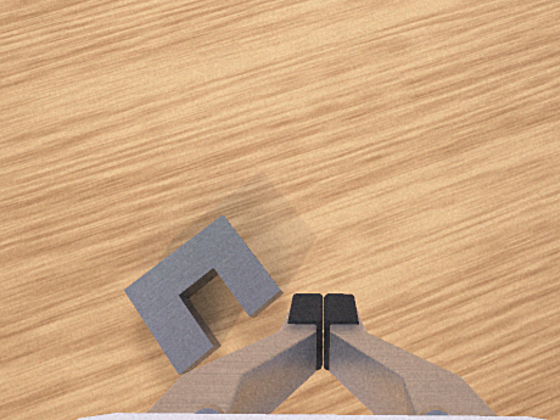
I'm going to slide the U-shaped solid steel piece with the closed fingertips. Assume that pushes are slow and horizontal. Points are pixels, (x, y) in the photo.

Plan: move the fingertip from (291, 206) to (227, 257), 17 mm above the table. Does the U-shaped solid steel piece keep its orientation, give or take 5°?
Yes
